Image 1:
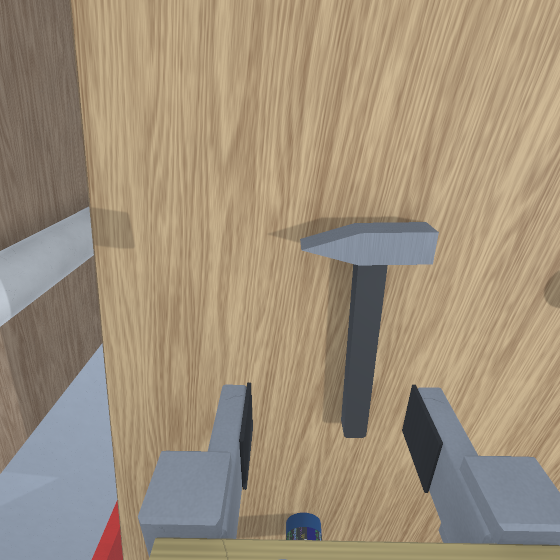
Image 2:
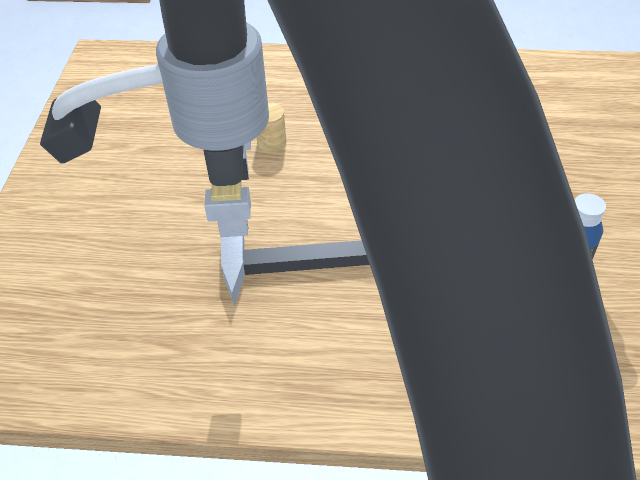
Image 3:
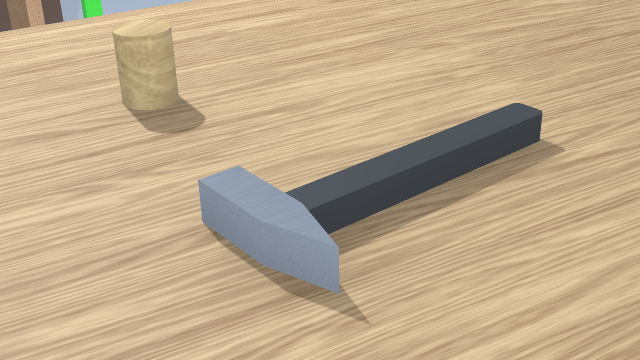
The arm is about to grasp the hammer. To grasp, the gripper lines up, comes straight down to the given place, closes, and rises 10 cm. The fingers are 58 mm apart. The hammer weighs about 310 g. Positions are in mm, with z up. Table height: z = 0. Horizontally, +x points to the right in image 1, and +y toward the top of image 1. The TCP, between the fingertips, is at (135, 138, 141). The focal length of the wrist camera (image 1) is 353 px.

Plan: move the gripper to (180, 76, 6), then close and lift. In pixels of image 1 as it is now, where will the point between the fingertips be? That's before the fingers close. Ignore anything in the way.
(362, 335)

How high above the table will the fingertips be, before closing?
6 mm

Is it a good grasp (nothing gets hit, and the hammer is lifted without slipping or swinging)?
Yes.

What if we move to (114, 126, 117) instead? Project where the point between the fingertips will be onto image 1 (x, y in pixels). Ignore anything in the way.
(276, 384)

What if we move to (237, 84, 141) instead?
(554, 499)

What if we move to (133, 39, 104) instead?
(308, 481)

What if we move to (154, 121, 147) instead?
(379, 452)

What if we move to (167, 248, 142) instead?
(497, 62)

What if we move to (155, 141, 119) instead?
(371, 361)

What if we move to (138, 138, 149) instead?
(341, 425)
